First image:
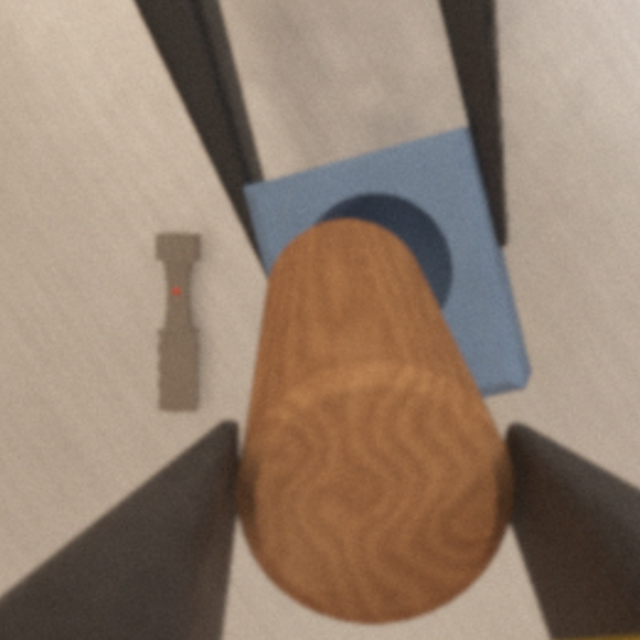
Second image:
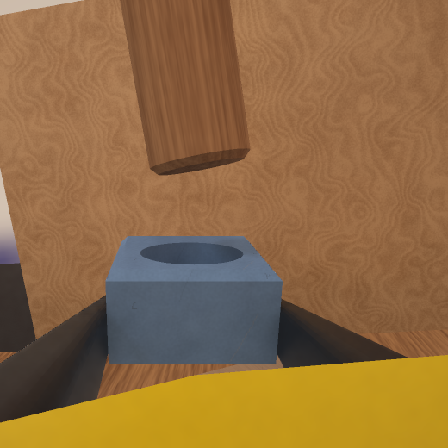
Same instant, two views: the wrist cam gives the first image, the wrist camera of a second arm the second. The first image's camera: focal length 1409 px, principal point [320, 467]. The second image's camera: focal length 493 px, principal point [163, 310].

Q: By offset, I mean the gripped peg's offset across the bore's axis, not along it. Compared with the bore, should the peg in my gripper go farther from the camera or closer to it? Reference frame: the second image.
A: It should go closer to the camera.
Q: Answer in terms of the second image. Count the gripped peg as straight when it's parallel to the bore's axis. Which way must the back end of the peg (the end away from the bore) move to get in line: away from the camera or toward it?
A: Toward it
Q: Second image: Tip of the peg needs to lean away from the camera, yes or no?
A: Yes
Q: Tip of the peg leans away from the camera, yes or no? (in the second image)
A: No
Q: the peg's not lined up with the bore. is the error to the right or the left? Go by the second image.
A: to the right
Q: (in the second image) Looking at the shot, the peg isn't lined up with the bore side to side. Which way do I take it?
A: Left
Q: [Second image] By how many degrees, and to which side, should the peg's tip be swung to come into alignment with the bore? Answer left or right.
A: 11 degrees, left
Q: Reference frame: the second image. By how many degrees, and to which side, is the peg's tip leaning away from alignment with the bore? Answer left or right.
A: 11 degrees, right
